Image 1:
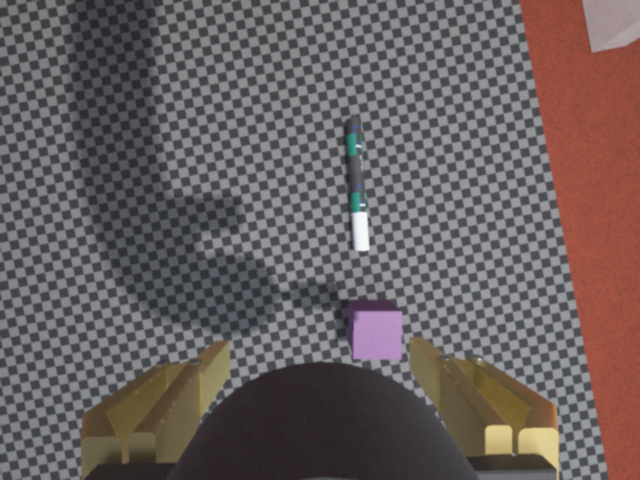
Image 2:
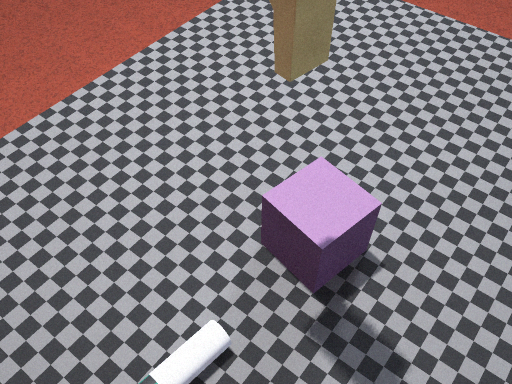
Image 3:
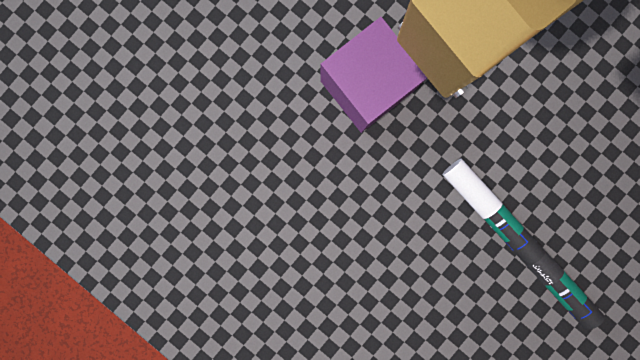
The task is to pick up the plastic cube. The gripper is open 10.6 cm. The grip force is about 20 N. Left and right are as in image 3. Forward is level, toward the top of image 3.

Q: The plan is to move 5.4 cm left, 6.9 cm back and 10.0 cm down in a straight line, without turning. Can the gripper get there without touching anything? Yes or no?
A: Yes
